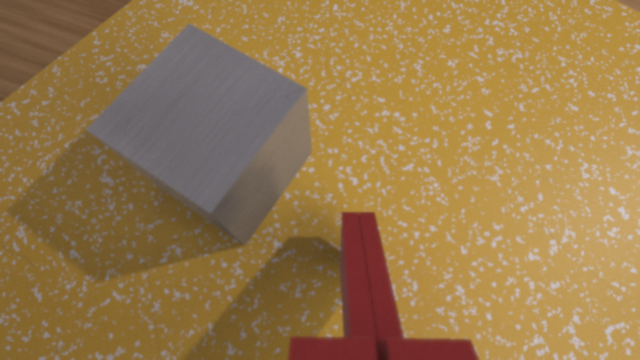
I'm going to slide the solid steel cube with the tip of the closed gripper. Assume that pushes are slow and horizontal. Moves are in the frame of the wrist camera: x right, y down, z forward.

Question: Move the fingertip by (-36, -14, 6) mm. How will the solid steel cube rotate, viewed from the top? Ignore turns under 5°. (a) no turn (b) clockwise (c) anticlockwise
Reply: b

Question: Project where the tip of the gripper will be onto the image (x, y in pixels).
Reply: (244, 193)

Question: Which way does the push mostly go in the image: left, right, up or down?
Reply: left

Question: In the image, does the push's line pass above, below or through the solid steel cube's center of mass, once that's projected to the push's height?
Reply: Below it
